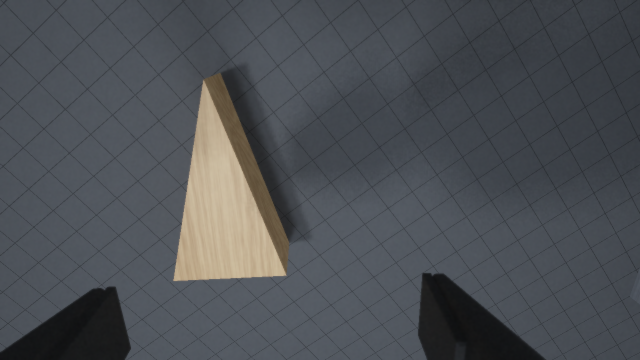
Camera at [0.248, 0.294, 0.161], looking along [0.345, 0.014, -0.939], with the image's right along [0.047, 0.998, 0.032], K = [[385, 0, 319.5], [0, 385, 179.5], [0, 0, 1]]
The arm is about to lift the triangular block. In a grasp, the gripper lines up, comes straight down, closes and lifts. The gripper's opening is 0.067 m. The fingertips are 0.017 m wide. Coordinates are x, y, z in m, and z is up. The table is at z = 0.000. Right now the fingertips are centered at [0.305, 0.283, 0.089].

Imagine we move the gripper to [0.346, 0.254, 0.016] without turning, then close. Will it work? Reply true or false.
false
